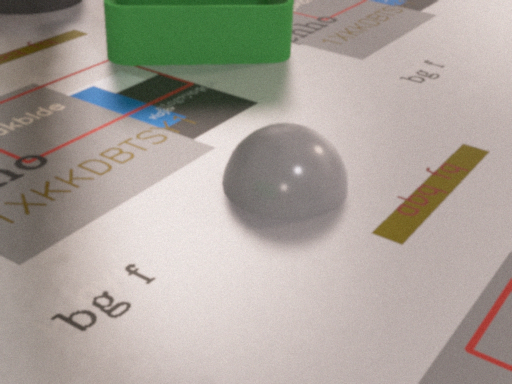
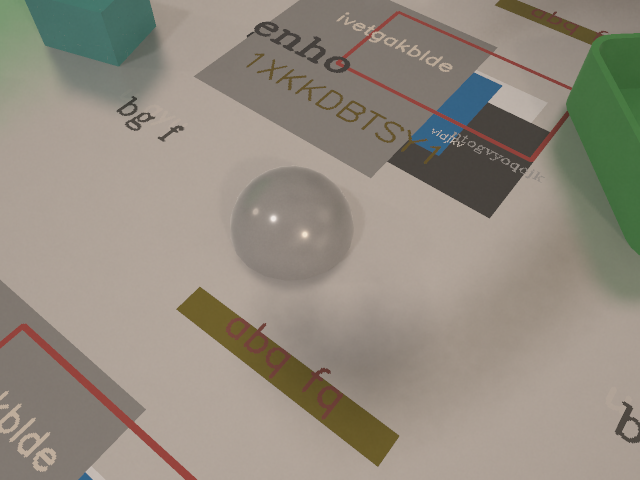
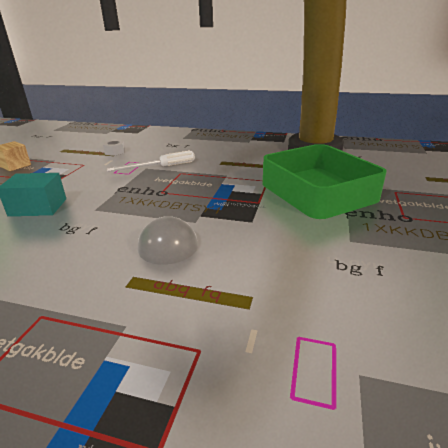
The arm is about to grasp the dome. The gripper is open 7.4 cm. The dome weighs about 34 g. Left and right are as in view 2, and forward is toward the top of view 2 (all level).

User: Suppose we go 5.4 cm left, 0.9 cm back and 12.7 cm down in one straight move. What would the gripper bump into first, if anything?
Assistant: Nothing
